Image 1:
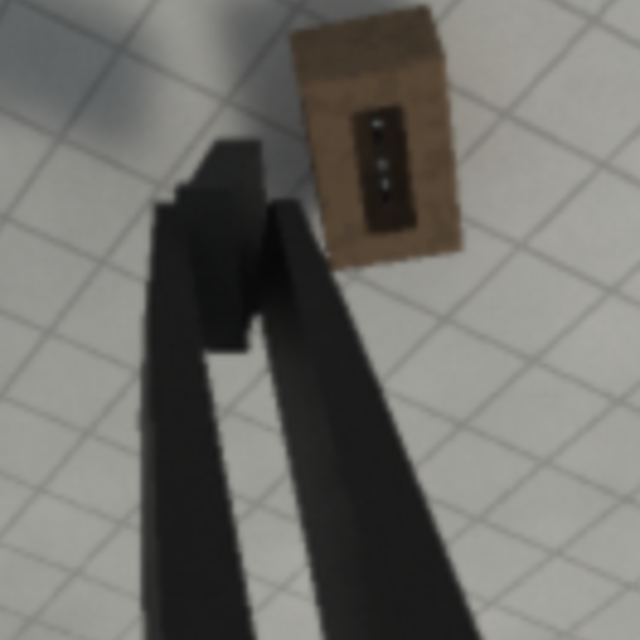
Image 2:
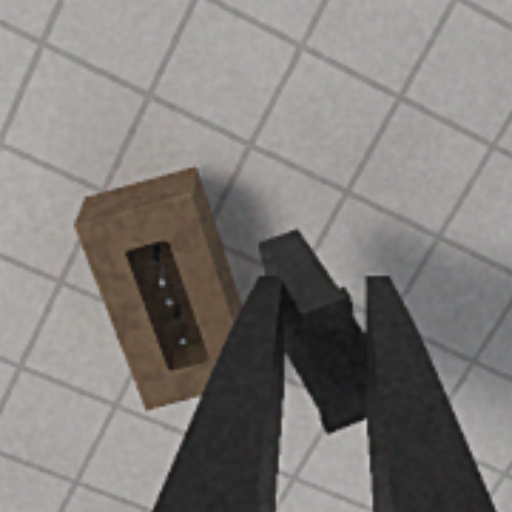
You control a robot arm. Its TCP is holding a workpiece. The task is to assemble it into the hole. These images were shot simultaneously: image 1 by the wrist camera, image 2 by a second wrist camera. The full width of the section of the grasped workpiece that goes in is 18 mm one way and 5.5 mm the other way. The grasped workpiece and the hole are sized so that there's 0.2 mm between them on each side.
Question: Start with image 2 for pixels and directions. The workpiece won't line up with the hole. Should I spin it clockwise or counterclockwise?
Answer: Spin it 2.9° counterclockwise.
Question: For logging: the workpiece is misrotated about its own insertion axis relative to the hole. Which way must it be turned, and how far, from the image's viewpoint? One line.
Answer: counterclockwise 2.9 degrees
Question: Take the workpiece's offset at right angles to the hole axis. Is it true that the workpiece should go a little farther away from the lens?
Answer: Yes
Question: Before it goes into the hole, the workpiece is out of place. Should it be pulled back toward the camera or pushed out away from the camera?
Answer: Pushed out
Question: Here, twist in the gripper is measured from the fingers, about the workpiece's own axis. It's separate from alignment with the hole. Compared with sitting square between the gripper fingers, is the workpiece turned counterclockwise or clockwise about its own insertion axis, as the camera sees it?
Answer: Counterclockwise
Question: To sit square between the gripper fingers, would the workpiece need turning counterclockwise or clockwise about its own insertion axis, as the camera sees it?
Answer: Clockwise
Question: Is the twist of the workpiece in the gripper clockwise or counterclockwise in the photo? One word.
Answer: counterclockwise
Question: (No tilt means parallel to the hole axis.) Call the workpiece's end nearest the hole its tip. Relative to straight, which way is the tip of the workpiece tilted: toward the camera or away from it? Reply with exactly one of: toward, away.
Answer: toward
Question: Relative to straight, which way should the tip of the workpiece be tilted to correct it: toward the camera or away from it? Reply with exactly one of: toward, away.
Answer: away
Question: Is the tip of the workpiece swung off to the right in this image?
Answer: No.
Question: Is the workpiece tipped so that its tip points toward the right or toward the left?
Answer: Its tip points toward the left.
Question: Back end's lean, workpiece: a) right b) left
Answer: a
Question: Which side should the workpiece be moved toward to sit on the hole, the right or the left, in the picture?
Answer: left
